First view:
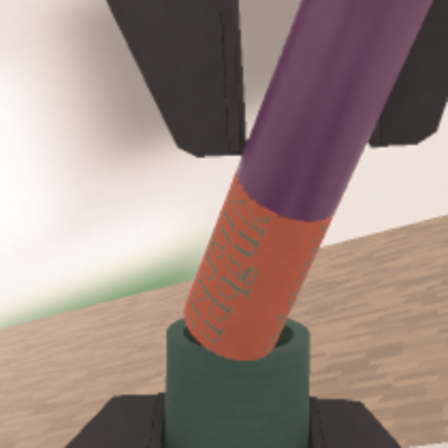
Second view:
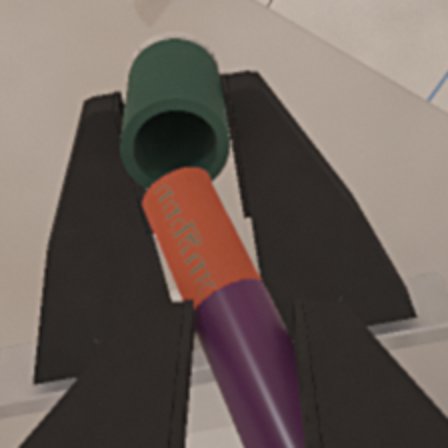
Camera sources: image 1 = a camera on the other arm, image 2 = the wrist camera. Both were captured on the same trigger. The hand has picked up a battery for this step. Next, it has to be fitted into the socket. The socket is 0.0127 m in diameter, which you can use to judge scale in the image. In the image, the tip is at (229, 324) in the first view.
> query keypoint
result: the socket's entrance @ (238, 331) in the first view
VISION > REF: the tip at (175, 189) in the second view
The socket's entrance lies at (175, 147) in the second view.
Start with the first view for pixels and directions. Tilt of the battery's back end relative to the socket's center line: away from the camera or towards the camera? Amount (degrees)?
Towards, 25.7°
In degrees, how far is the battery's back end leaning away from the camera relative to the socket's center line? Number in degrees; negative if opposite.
-25.7
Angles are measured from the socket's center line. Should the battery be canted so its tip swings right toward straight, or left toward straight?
Right
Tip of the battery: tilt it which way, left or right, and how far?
17.1° to the right
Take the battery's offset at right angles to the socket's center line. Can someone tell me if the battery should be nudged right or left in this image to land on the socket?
It should be nudged right.
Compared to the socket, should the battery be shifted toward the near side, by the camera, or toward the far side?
Toward the far side, 5.4 mm.
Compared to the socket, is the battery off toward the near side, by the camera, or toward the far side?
Toward the near side, 5.4 mm.
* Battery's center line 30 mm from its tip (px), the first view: (329, 85)
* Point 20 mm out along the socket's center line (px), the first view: (241, 155)
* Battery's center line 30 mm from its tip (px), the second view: (268, 392)
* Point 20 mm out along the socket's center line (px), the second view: (177, 235)
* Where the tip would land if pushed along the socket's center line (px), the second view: (175, 179)
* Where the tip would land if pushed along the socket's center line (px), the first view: (229, 348)
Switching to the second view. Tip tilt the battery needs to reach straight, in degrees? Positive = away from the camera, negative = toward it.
+22.9°
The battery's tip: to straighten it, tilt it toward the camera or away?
Away, by 22.9°.
